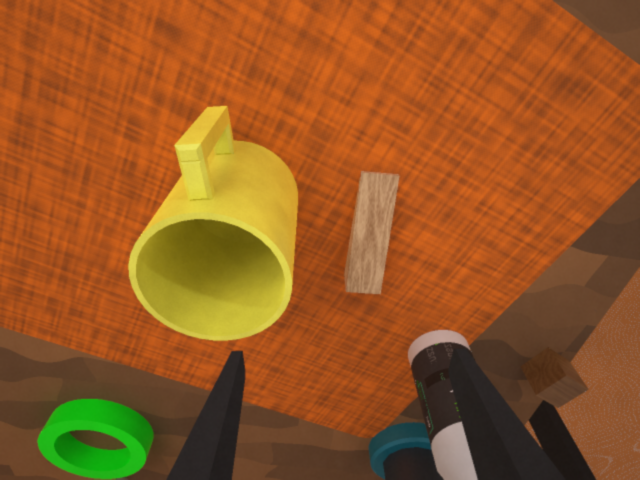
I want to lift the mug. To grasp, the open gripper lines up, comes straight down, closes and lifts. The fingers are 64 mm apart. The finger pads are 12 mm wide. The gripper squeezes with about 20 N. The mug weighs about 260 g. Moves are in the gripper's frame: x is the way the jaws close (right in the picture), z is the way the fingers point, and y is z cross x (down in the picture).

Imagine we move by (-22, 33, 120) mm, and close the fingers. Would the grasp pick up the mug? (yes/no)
yes
